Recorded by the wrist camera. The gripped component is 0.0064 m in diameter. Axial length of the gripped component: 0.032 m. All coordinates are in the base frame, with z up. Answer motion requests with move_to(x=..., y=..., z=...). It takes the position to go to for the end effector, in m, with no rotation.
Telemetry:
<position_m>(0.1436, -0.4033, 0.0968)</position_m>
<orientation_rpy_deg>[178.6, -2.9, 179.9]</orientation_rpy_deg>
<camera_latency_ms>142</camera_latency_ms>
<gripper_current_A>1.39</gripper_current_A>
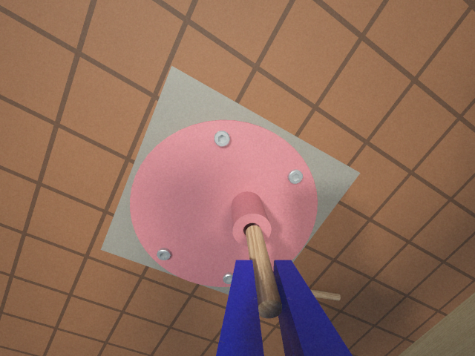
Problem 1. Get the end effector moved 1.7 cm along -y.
move_to(x=0.1436, y=-0.4203, z=0.0968)
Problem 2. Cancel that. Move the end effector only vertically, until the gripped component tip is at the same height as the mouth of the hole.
move_to(x=0.1436, y=-0.4033, z=0.0966)
